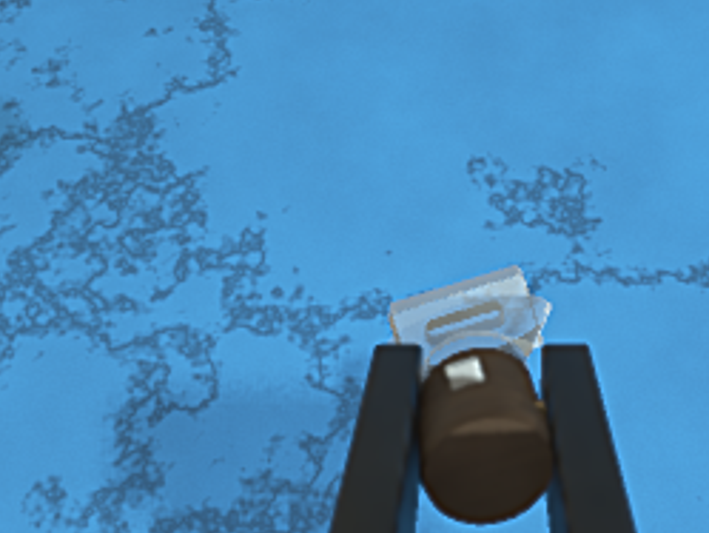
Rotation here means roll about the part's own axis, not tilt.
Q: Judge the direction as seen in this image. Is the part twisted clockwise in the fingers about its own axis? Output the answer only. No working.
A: No
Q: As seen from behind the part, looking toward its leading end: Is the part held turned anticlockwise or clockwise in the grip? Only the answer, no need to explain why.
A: Anticlockwise
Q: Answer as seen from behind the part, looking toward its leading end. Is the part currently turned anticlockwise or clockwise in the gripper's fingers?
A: Anticlockwise
